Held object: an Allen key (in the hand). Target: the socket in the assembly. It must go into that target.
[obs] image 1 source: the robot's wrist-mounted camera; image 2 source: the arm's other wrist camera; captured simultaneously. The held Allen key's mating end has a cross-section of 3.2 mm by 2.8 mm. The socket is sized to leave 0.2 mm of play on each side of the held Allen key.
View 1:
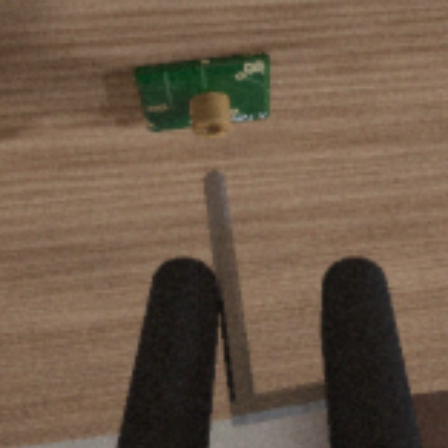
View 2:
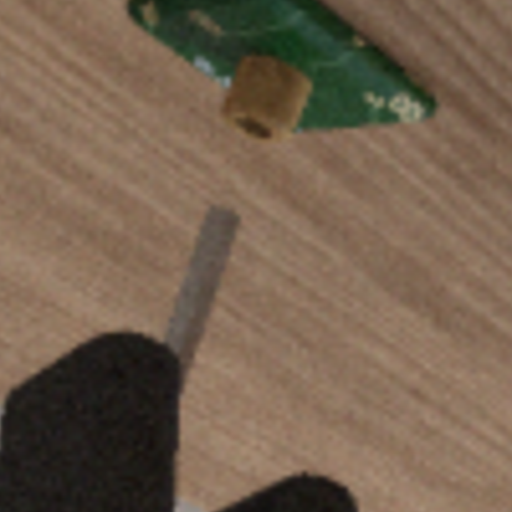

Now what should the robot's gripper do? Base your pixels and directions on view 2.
Tilt the Allen key's rear end 4° left and 2° away from the camera, pivoting on its tip. Move the Allen key 0.5 mm left and 1.5 mm away from the camera. Then guide it straight in.
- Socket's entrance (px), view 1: [211, 130]
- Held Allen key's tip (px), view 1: [213, 175]
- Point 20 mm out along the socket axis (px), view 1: [224, 260]
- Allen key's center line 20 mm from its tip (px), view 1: [231, 313]
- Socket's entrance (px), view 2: [253, 128]
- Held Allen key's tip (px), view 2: [224, 213]
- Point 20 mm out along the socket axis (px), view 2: [161, 347]
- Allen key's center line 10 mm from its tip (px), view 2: [186, 326]
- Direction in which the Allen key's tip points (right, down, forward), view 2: [0.33, -0.94, 0.09]
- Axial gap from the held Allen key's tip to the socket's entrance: 8.0 mm
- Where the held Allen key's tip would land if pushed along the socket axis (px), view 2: [261, 124]
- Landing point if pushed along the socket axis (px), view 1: [208, 125]

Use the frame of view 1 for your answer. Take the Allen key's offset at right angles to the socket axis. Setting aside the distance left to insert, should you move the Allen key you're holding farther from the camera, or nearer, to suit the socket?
Farther
